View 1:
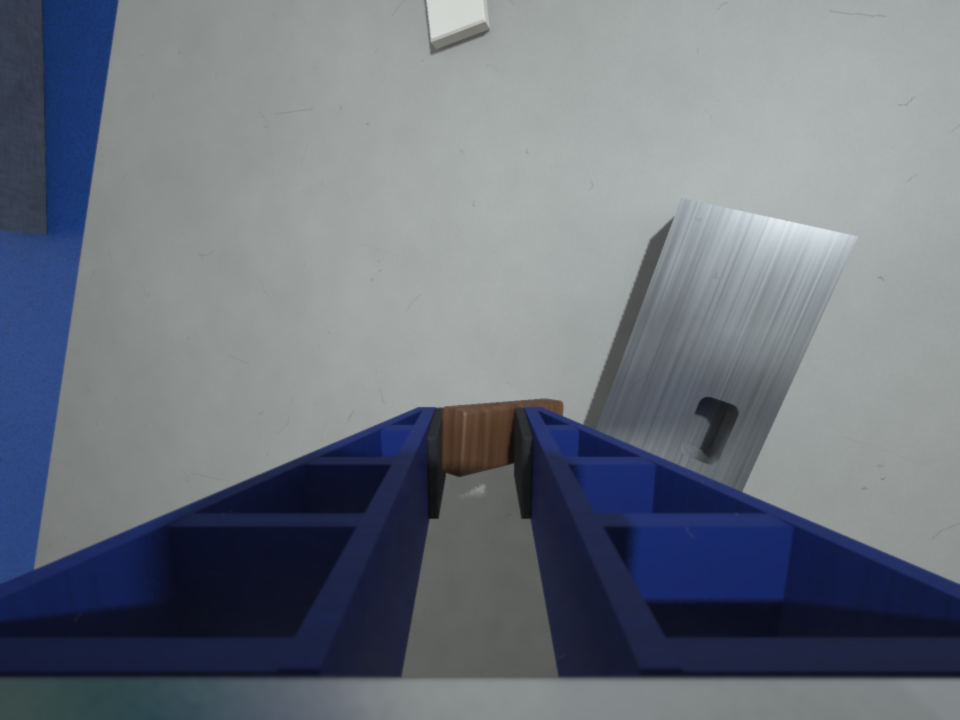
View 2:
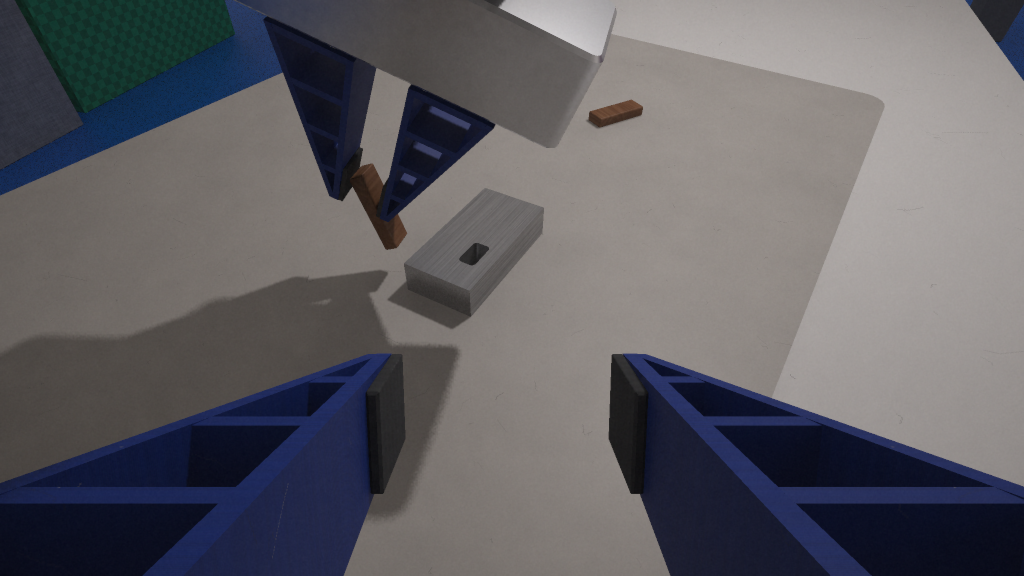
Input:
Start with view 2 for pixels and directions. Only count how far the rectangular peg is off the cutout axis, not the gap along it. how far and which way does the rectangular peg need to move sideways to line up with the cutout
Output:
38.0 mm right
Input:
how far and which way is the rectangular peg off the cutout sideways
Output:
38.0 mm left
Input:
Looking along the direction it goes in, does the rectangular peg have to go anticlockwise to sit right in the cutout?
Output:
No
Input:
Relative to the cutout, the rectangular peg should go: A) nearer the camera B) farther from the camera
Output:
A
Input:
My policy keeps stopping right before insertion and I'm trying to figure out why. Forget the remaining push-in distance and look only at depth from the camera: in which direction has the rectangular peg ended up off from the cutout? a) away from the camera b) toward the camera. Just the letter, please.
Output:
a
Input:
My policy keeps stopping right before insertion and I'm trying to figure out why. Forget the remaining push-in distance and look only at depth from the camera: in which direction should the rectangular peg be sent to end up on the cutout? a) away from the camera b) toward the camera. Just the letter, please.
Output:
b
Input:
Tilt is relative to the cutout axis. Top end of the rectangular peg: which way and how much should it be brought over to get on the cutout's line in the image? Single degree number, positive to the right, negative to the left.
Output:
17.5°
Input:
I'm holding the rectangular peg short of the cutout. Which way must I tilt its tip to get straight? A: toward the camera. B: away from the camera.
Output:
B
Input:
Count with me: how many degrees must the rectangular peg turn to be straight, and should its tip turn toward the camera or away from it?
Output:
13.0 degrees, away from the camera.
